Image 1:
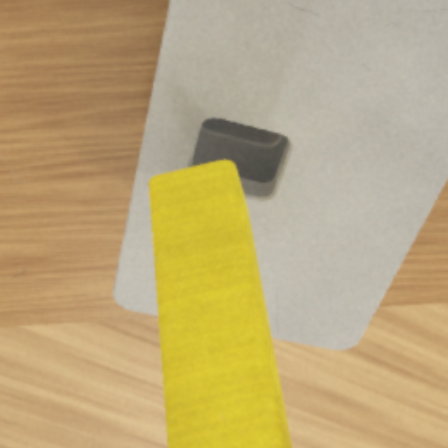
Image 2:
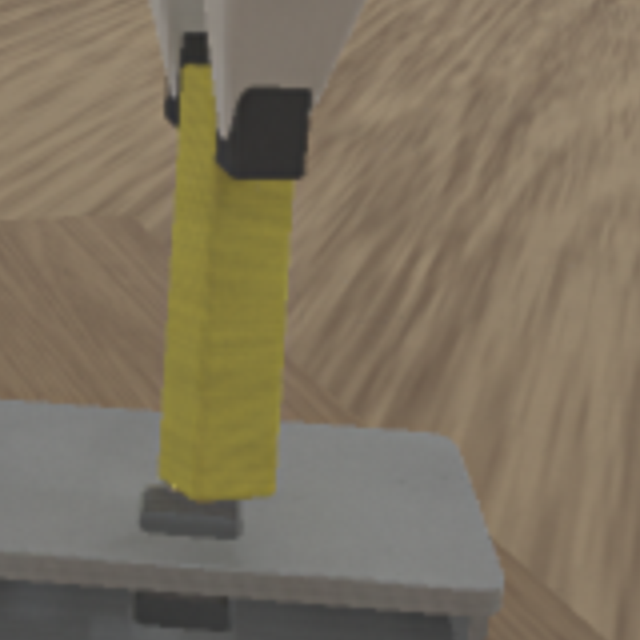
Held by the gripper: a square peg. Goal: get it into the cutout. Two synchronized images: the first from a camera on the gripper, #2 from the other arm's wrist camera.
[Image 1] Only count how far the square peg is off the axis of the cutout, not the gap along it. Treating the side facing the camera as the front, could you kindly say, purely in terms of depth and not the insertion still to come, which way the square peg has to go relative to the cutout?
Toward the front

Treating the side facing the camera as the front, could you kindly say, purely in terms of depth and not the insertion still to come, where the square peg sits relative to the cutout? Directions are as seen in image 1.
Behind it
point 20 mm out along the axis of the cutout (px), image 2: (199, 399)
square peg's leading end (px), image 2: (215, 488)

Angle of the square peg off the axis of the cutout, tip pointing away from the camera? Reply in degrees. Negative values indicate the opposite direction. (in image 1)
0
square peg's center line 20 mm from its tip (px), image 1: (210, 279)
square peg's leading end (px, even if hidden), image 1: (199, 194)

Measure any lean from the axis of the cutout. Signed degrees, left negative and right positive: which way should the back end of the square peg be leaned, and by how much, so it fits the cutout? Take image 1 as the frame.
-12°

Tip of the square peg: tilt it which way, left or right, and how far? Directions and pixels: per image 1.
12° to the right
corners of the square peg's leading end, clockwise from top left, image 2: (159, 479), (234, 475), (273, 497), (195, 501)
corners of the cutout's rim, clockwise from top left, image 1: (203, 116), (293, 138), (270, 201), (186, 182)
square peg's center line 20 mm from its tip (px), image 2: (223, 365)
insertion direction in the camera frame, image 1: [0.00, -0.69, 0.72]
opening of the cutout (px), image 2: (190, 510)
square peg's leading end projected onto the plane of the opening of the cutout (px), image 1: (204, 168)

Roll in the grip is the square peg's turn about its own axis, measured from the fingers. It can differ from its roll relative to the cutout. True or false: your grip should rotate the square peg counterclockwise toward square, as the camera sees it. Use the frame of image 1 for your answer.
False

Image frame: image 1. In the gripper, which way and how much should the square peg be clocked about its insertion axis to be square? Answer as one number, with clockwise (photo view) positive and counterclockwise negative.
7°
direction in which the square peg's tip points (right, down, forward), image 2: [-0.06, 1.00, -0.02]
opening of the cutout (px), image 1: (238, 161)

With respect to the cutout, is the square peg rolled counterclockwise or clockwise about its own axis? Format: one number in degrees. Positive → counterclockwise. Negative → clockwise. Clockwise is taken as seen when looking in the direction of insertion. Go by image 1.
25

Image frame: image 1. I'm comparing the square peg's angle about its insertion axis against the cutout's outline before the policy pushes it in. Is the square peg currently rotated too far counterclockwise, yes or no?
Yes.
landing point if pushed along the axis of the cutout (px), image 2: (212, 529)
